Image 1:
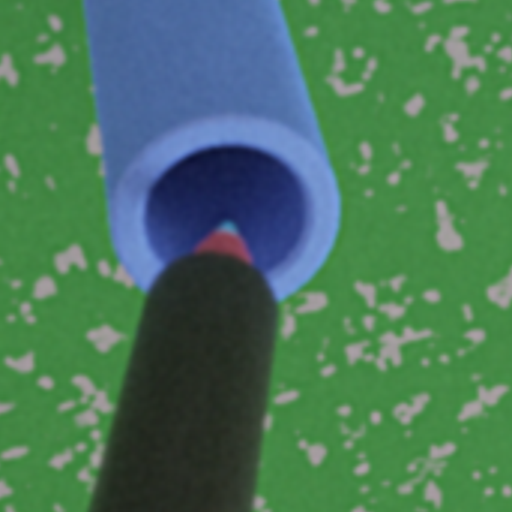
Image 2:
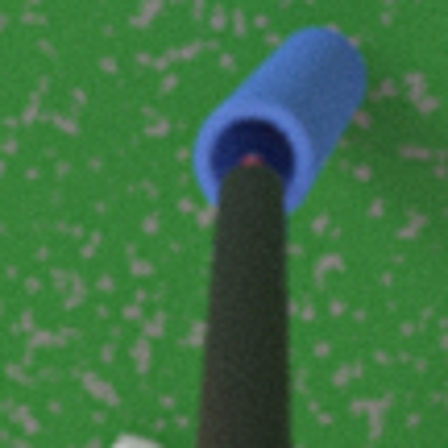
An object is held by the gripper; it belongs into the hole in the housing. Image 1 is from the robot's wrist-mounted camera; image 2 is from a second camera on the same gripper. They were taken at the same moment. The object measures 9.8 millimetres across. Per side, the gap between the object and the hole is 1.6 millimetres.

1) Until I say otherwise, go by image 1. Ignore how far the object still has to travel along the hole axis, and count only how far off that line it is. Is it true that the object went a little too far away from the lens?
Yes

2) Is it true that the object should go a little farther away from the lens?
No

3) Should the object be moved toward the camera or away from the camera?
toward the camera

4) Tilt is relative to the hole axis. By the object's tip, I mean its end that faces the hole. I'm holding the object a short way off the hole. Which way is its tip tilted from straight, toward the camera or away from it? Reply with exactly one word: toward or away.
away

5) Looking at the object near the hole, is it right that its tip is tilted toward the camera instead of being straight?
No

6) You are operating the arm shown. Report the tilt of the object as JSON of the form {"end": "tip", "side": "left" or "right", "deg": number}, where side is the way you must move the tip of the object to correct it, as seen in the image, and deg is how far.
{"end": "tip", "side": "left", "deg": 10}

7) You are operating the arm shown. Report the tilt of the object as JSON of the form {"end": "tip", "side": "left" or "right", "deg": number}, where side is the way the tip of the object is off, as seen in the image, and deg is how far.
{"end": "tip", "side": "right", "deg": 10}

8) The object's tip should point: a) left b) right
a
